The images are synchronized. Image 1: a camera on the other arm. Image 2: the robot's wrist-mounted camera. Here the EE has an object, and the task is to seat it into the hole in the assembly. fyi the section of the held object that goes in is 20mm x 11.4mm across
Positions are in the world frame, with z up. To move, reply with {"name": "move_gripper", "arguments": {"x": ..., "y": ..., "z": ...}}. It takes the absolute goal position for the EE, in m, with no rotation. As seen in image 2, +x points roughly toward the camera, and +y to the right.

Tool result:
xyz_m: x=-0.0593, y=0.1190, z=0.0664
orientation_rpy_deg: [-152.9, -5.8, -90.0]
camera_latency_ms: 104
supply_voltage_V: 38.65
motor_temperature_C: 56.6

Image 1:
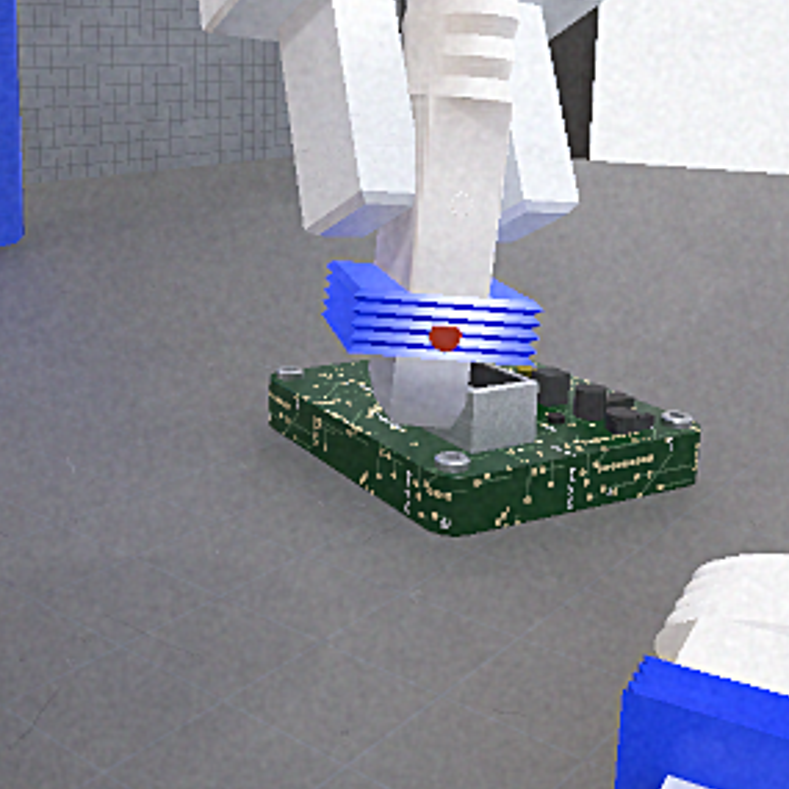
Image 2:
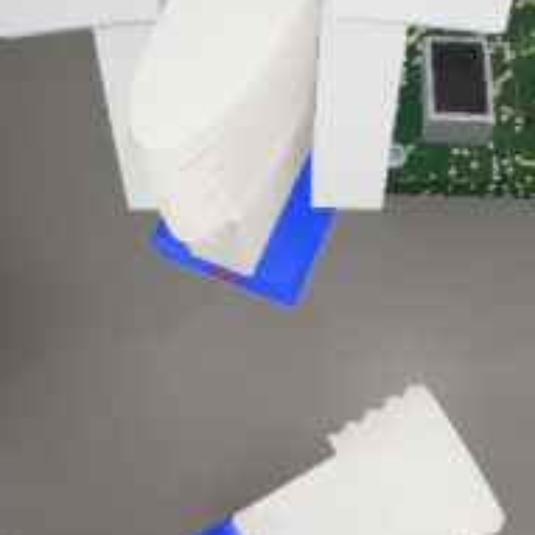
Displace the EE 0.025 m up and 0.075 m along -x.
{"name": "move_gripper", "arguments": {"x": -0.1343, "y": 0.1190, "z": 0.0914}}
